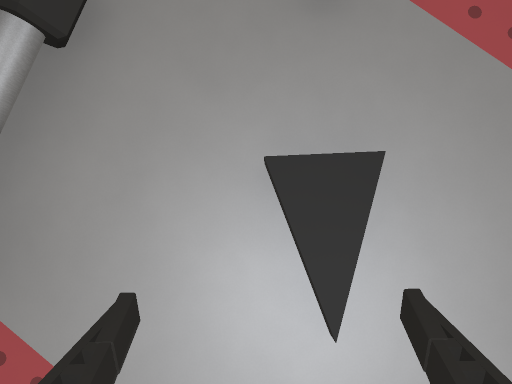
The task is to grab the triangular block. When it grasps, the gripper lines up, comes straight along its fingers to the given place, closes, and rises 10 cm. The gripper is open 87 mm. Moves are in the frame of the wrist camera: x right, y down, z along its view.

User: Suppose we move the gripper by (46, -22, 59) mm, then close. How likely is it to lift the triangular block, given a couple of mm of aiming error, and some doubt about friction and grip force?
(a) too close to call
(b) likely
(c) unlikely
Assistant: b

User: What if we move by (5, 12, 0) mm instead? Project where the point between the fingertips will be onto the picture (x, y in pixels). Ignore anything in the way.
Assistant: (283, 341)
